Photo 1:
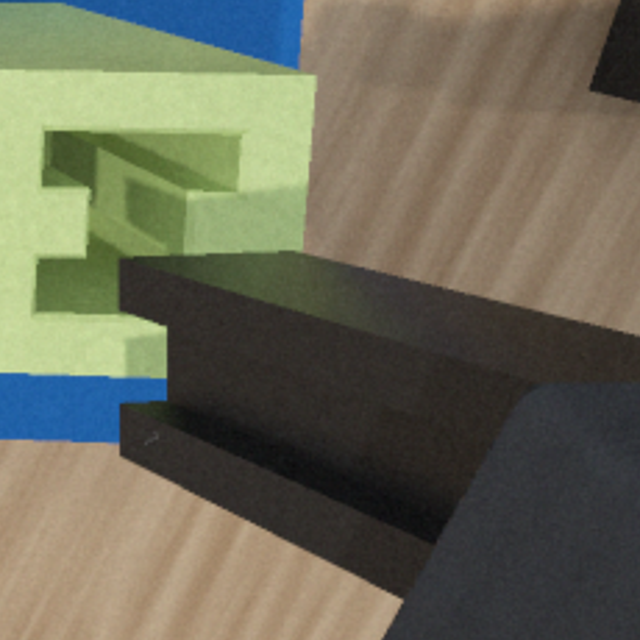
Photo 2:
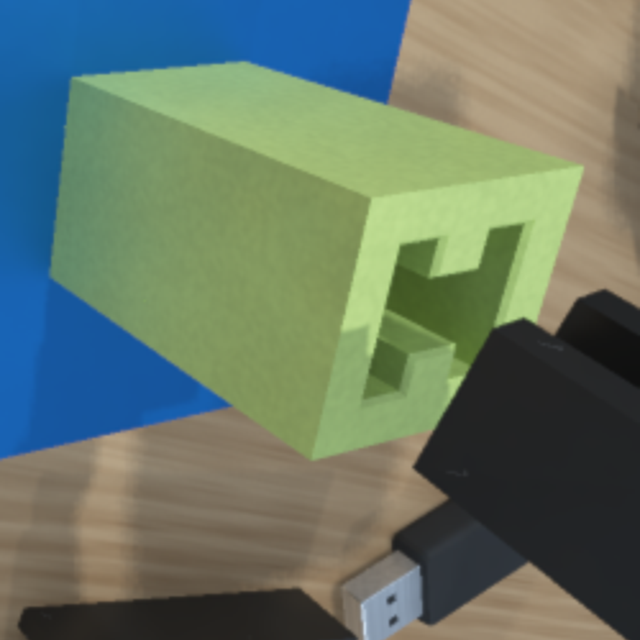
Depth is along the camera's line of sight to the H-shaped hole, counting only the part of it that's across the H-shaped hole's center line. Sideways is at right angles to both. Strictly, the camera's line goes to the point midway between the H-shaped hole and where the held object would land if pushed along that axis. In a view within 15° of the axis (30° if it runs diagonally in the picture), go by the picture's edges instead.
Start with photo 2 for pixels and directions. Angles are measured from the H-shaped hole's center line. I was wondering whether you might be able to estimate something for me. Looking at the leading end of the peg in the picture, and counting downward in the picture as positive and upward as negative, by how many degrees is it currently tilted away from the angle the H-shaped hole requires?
-8°
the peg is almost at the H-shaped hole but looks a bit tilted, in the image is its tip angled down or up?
its tip is angled up.
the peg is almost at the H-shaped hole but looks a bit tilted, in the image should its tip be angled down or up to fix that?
its tip should be angled down.
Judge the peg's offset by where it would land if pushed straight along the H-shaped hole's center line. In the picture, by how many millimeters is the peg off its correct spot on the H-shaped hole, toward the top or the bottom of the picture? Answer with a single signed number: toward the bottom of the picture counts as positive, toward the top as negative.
+2 mm
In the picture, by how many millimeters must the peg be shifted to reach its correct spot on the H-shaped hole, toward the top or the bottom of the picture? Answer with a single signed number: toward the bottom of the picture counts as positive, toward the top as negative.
-2 mm
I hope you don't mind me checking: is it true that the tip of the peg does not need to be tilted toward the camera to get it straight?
Yes
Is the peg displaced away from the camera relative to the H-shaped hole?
No
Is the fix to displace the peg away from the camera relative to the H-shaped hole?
Yes
